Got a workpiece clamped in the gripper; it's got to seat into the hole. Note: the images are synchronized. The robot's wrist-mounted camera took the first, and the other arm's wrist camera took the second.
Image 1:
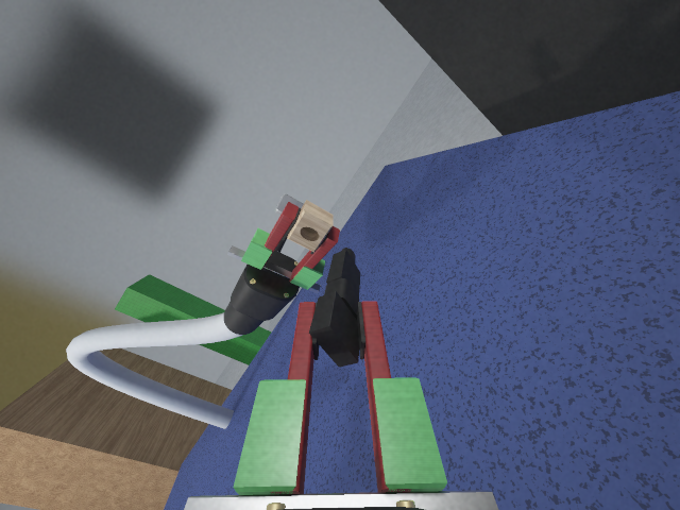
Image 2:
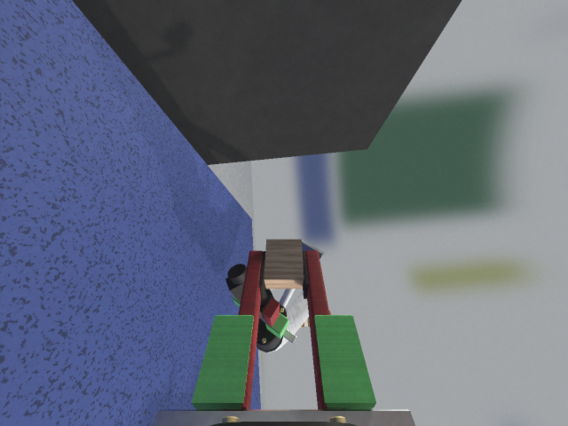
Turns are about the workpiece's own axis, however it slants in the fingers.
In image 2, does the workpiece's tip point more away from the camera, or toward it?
toward
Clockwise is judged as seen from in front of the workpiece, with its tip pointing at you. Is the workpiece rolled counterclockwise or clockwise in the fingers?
clockwise
